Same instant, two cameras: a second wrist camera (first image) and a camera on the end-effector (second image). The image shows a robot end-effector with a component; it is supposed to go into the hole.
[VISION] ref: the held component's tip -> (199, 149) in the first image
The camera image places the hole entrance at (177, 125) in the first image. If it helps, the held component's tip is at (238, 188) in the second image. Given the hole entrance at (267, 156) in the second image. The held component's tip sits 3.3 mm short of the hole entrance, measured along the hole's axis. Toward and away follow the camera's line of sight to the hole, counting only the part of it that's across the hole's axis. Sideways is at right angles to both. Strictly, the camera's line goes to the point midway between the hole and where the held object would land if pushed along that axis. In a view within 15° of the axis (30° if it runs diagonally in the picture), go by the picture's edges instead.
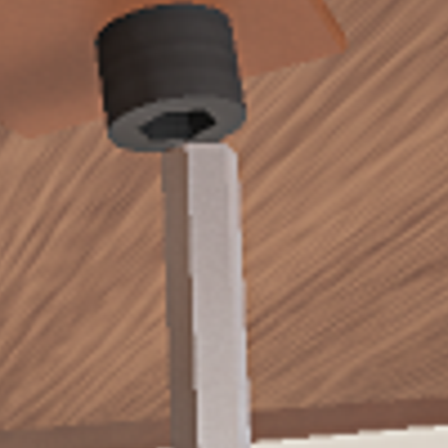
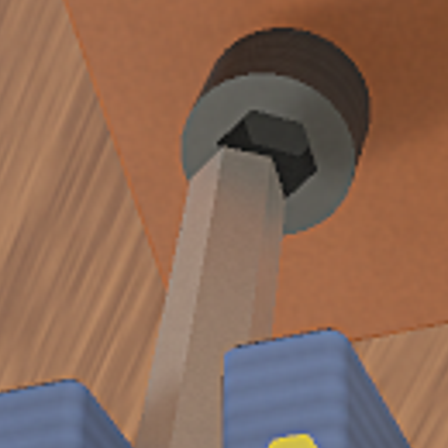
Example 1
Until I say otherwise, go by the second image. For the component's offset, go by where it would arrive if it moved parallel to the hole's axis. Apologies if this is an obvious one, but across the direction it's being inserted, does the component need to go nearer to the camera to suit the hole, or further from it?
nearer
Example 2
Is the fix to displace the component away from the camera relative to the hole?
No
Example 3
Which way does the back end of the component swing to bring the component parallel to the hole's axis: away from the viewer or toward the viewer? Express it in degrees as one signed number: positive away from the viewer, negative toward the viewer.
4
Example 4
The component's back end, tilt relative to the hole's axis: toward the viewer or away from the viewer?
Toward
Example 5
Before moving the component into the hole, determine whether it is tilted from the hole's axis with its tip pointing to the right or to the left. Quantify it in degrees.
5° left
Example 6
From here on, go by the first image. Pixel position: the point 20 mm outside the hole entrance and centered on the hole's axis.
(209, 326)
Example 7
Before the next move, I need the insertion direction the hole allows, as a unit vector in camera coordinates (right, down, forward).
[-0.16, -0.97, 0.17]
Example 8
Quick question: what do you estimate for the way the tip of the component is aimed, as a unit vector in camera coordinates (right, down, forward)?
[-0.05, -0.99, 0.14]
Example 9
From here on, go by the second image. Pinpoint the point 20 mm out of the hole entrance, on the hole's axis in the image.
(219, 276)
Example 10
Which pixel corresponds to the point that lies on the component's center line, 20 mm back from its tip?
(220, 304)
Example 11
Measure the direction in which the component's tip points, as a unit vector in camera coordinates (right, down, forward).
[0.04, -0.38, 0.92]
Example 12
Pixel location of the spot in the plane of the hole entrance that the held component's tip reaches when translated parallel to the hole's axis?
(246, 170)
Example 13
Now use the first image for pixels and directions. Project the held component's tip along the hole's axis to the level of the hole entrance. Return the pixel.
(194, 118)
